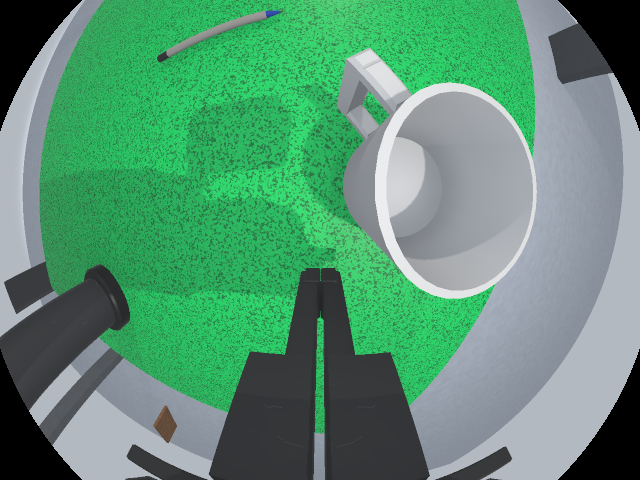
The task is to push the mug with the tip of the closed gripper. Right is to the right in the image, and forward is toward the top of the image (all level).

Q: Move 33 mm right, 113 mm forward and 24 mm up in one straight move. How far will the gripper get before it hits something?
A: About 34 mm
